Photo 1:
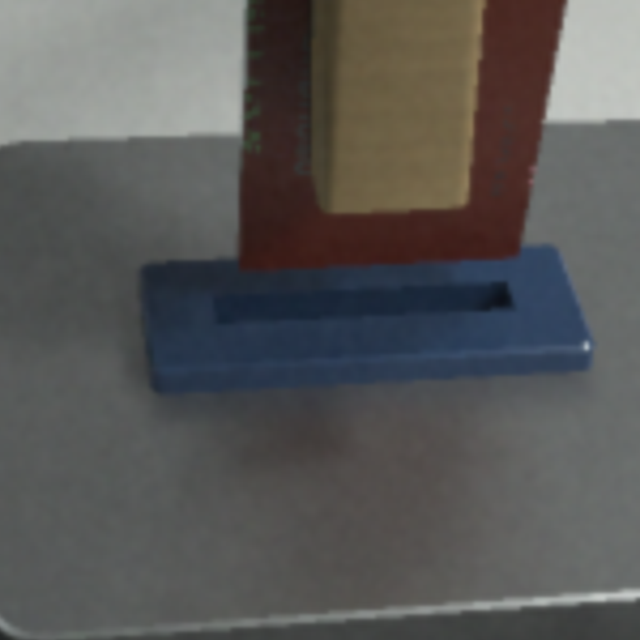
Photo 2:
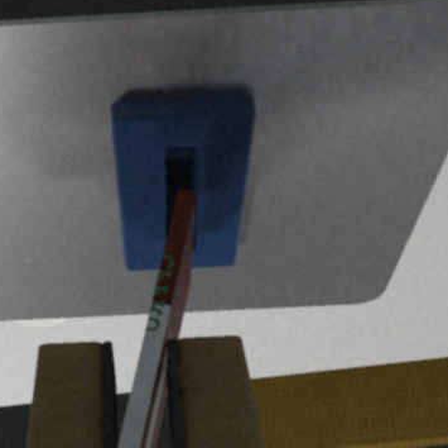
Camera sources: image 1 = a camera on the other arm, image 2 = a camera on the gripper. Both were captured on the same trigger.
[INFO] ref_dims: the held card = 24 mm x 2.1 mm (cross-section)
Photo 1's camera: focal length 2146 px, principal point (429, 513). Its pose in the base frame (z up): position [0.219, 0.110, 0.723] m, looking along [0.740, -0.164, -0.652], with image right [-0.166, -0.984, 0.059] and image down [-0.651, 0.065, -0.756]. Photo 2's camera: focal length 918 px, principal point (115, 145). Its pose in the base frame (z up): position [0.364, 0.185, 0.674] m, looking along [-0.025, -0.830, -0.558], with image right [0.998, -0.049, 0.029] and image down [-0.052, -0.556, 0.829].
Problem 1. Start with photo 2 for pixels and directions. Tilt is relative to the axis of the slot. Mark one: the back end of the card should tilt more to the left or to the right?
right
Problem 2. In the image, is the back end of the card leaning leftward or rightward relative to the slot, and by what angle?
Leftward, 15°
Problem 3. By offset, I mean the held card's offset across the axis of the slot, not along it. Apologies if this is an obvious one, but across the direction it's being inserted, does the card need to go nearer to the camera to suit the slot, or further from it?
nearer
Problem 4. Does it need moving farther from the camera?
No.
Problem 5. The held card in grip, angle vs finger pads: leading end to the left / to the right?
Right
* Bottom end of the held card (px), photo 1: (378, 257)
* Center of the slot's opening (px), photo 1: (364, 302)
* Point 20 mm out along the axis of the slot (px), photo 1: (374, 99)
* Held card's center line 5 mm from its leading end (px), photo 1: (383, 217)
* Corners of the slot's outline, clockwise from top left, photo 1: (211, 296), (506, 281), (515, 309), (216, 324)
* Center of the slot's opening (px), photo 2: (182, 203)
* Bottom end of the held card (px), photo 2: (185, 239)
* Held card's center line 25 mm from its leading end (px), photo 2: (141, 434)
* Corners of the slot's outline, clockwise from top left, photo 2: (165, 147), (201, 145), (195, 249), (166, 251)
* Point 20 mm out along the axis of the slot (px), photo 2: (194, 353)
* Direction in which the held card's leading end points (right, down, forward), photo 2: [0.23, -0.81, 0.54]
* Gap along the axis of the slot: 4.6 mm
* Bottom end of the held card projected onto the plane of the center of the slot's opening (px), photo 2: (182, 207)
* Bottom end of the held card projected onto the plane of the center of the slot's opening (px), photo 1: (376, 301)
